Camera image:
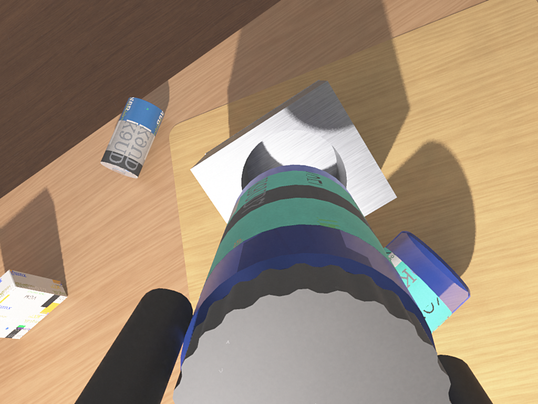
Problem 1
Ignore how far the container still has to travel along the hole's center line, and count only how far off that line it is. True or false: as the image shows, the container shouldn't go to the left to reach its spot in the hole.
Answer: True
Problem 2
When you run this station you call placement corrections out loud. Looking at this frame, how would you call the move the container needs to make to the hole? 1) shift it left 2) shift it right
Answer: 2
